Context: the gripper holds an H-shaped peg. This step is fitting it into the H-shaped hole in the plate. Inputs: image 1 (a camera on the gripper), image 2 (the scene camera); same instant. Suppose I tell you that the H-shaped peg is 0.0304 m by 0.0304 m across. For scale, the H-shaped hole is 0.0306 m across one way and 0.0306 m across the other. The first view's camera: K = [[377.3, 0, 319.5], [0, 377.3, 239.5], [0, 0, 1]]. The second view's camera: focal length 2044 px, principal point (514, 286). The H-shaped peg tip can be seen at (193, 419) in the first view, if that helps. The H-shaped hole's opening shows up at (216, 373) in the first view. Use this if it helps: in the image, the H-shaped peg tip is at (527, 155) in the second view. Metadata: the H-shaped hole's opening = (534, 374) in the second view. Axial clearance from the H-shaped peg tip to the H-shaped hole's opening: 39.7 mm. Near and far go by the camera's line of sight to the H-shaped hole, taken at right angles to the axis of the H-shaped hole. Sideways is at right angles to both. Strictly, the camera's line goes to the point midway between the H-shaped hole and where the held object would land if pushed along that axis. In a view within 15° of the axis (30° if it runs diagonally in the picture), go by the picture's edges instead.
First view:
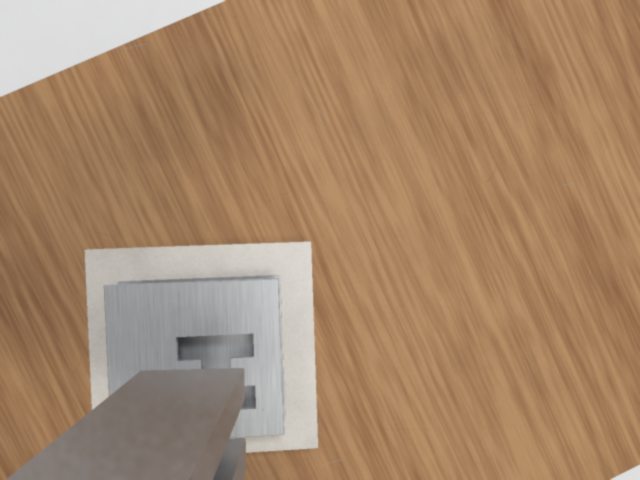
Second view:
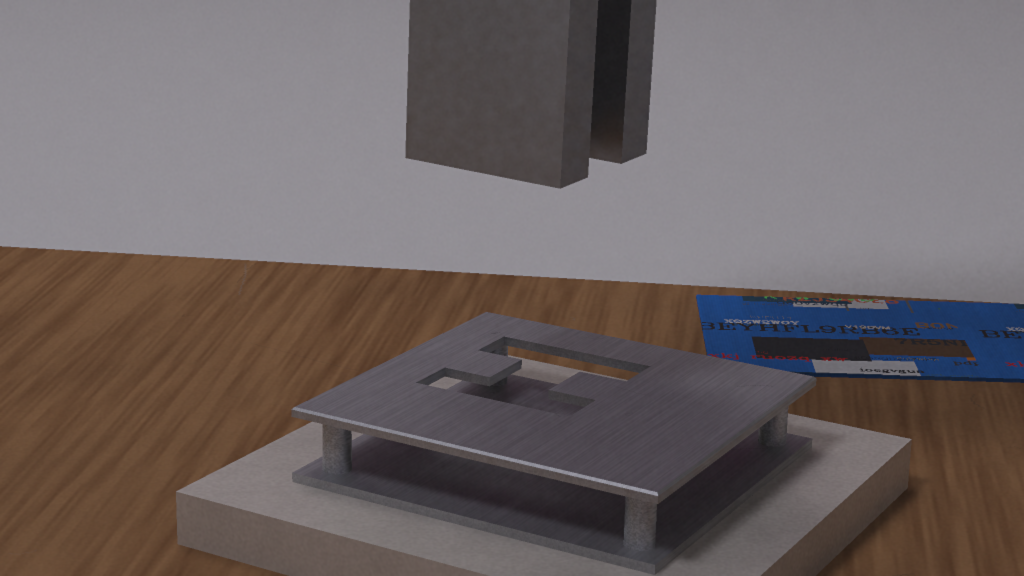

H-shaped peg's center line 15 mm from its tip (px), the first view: (175, 448)
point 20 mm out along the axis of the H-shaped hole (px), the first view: (203, 394)
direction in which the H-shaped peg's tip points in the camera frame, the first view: [-0.02, -0.02, 1.00]
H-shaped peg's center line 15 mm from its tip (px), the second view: (531, 70)
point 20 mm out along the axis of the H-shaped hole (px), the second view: (537, 266)
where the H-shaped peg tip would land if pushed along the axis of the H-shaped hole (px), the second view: (522, 373)
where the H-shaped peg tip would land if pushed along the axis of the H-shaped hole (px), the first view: (221, 371)
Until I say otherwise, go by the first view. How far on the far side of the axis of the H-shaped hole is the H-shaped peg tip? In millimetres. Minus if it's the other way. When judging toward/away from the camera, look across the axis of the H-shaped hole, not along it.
-2
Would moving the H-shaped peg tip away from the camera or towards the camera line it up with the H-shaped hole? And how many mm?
2 mm away
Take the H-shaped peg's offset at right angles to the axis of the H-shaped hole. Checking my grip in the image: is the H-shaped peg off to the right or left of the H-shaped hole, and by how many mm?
Right, 1 mm
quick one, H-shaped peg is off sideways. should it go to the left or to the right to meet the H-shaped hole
to the left
